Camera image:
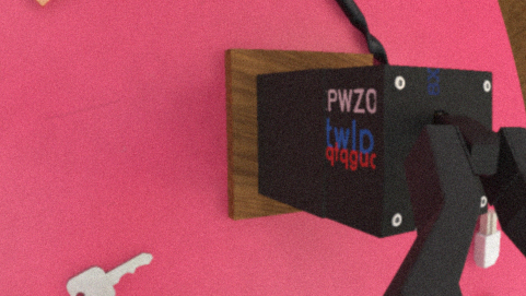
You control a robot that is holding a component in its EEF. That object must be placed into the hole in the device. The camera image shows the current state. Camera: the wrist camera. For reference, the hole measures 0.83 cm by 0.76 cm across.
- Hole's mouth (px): (441, 122)
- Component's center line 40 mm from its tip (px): (481, 157)
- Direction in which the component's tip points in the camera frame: [0.25, -0.24, 0.94]
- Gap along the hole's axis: 2.5 mm
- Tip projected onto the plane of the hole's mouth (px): (437, 125)

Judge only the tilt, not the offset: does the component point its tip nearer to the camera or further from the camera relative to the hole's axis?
Further

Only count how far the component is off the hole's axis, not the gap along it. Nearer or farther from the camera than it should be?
nearer

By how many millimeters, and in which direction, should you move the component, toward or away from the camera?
2.3 mm away from the camera

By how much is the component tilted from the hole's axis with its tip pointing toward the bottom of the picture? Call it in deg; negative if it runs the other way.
-10

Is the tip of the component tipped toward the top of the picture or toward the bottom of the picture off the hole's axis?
Up
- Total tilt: 34°
